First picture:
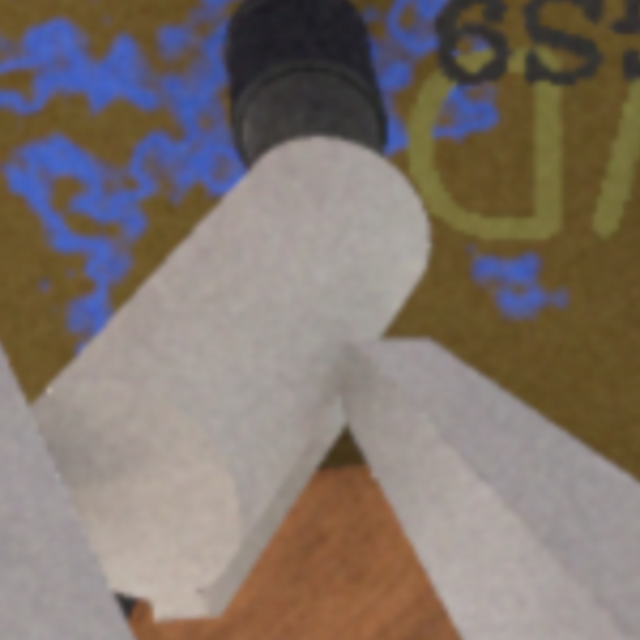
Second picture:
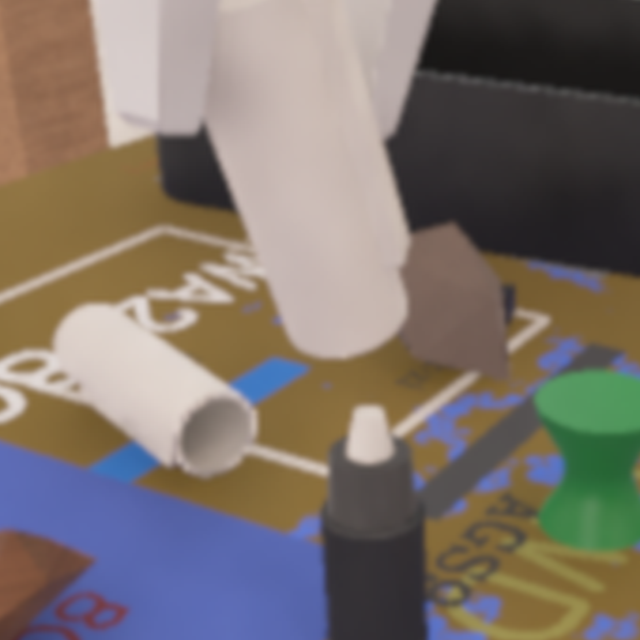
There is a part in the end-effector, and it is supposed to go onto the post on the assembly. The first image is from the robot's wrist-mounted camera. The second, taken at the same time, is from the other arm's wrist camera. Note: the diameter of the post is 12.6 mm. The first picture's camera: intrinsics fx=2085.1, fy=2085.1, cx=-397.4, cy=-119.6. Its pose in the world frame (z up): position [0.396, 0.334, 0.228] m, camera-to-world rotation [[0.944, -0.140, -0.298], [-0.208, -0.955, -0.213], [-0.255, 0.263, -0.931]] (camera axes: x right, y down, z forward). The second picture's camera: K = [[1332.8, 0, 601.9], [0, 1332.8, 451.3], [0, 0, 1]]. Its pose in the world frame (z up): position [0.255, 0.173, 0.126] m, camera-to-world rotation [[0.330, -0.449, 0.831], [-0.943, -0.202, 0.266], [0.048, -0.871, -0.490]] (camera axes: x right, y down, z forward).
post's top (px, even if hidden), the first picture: (319, 193)
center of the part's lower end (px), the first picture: (333, 224)
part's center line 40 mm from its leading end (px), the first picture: (166, 434)
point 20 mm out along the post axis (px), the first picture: (335, 290)
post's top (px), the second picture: (368, 412)
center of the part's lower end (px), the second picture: (348, 317)
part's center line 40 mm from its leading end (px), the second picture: (254, 44)
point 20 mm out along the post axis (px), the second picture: (362, 274)
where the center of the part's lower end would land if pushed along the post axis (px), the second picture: (352, 406)
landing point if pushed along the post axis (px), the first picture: (322, 164)
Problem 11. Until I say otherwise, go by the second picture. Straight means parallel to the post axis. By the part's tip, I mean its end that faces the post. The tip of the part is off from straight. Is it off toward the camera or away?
away
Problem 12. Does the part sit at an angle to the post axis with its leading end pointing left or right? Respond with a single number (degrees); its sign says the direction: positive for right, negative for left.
+12.4
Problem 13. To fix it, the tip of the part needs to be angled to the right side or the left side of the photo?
It needs to be angled to the left side.
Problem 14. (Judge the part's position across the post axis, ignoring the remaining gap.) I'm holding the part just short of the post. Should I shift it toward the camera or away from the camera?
I should shift it toward the camera.
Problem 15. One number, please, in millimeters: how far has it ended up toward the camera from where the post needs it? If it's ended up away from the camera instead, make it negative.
-1.9 mm
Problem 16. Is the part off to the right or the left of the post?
It's off to the left.
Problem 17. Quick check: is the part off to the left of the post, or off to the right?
It's off to the left.
